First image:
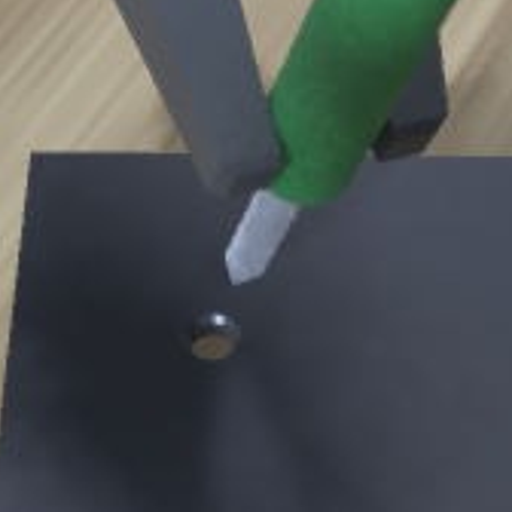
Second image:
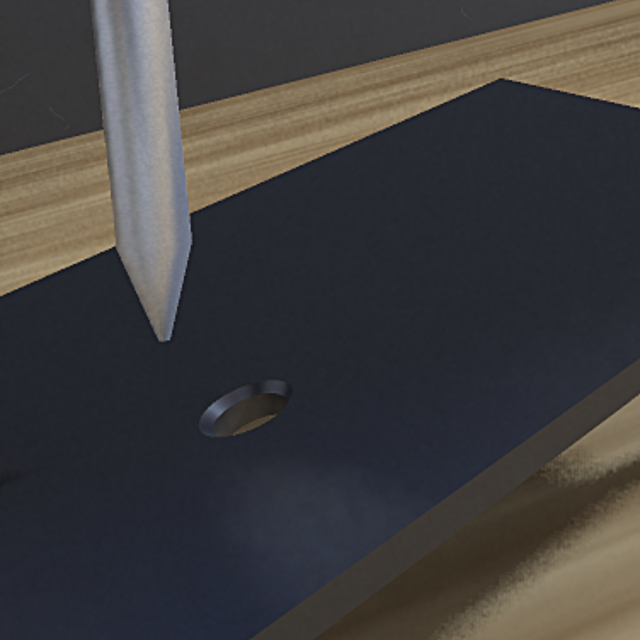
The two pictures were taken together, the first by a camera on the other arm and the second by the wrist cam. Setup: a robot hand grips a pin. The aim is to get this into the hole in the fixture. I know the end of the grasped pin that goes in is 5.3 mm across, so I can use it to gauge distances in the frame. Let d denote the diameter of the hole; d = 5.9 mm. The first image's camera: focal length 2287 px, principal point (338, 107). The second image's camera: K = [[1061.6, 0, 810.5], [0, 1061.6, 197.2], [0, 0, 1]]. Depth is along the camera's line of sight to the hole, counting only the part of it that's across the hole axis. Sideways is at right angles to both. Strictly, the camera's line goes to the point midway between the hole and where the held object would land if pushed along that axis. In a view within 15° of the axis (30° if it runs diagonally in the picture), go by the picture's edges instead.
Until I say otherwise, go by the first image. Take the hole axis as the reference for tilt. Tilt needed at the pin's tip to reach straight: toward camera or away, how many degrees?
Toward, 21°
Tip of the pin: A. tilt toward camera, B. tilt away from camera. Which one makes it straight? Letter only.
A
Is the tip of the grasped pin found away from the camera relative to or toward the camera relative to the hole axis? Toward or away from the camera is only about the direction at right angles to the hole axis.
away
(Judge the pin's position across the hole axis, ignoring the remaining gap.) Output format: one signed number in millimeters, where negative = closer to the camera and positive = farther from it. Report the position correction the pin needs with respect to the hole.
-3
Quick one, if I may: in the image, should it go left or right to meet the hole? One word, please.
left
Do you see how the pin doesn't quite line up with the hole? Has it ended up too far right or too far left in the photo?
It's ended up too far right.
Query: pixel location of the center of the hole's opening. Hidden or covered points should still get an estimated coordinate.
(212, 337)
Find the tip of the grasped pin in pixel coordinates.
(234, 281)
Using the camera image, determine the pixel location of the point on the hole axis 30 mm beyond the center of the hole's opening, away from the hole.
(210, 171)
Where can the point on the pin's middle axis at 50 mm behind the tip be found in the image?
(322, 115)
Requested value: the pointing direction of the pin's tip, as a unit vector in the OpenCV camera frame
[-0.23, 0.42, 0.88]
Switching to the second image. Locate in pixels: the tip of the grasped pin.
(164, 340)
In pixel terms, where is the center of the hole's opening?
(246, 407)
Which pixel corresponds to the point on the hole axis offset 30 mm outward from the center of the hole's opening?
(90, 79)
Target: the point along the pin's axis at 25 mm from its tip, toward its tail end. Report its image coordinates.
(132, 32)
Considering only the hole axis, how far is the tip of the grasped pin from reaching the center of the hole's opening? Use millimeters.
8 mm
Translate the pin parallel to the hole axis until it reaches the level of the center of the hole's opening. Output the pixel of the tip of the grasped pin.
(201, 414)
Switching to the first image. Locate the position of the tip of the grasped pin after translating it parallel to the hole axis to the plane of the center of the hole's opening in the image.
(234, 321)
